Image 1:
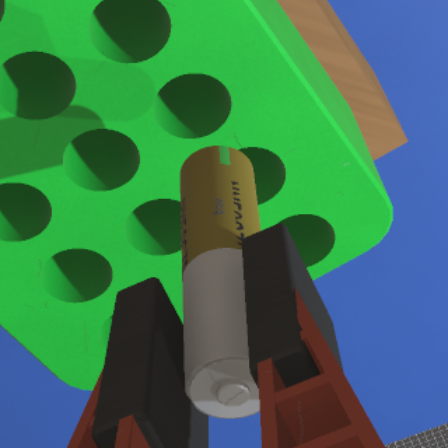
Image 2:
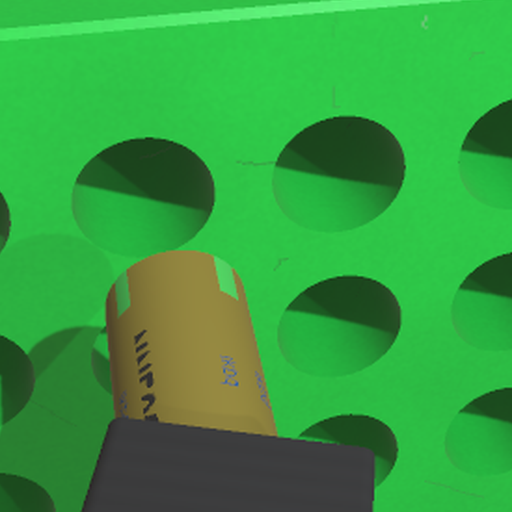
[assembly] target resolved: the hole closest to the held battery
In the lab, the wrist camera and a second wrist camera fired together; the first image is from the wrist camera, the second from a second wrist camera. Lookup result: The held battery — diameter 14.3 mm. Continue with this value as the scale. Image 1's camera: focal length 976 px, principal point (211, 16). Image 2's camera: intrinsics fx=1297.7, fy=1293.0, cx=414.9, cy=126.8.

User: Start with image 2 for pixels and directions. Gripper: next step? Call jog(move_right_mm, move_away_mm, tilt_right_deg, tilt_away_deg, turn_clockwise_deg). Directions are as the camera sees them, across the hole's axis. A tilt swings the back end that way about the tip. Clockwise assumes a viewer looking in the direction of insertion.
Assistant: jog(-1.4, 1.9, 1, -4, 0)
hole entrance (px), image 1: (192, 106)
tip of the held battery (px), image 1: (216, 173)
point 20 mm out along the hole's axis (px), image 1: (202, 163)
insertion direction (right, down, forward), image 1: [-0.11, -0.47, 0.87]
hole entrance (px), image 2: (144, 198)
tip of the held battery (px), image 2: (175, 301)
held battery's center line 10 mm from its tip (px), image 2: (186, 369)
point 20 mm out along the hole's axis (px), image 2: (161, 298)
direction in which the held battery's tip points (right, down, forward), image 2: [-0.25, -0.55, 0.80]
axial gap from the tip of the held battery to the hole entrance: 24 mm
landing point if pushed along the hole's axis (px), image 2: (153, 183)
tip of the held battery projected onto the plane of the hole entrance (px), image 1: (203, 105)
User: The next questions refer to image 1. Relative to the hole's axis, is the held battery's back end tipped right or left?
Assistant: left
